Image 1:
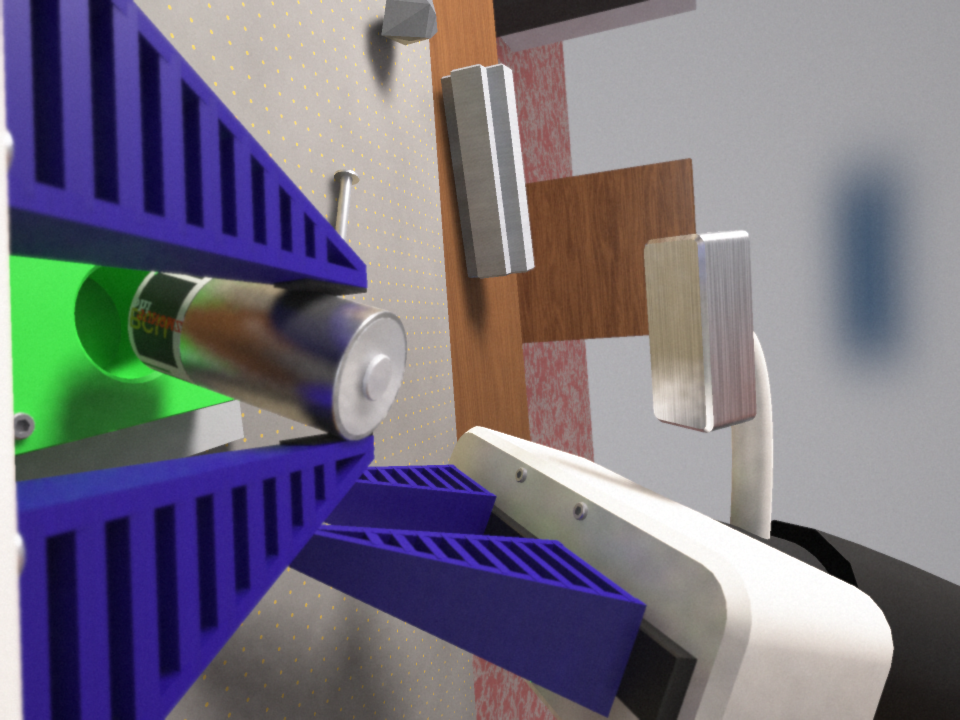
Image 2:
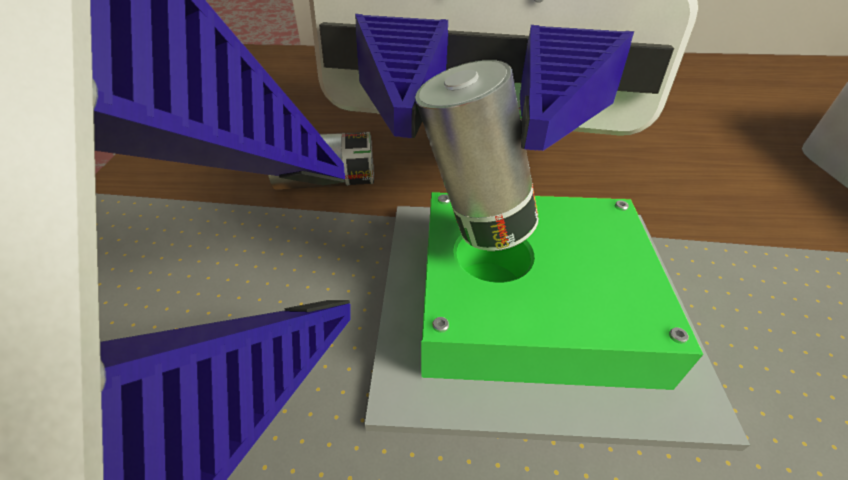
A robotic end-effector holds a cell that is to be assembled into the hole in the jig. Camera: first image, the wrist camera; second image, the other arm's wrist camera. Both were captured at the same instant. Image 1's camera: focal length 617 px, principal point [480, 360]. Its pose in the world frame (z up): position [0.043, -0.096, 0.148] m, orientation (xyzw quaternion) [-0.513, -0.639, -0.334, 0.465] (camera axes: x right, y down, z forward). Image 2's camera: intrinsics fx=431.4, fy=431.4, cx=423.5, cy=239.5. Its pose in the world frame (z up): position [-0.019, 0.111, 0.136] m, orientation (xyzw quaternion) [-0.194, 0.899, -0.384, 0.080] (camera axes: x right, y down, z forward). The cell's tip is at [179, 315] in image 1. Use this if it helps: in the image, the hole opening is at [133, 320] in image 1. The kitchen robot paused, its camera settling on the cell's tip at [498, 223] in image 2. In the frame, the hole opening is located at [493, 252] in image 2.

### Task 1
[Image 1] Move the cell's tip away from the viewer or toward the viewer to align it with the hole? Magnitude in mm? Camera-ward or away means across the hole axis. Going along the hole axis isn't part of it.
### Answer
0.1 mm away
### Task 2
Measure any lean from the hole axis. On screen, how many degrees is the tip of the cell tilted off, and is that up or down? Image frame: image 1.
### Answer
18°, up
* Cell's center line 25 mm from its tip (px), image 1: [270, 344]
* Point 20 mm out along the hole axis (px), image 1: [202, 313]
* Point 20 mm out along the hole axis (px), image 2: [501, 208]
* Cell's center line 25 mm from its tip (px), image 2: [482, 161]
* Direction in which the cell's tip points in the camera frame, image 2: [0.30, 0.72, 0.63]
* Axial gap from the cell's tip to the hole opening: 13.6 mm
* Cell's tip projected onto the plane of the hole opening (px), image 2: [493, 252]
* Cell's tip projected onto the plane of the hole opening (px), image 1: [133, 320]
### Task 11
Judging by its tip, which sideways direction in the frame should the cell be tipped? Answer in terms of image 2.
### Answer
Left
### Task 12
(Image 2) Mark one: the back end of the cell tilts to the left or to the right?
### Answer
left
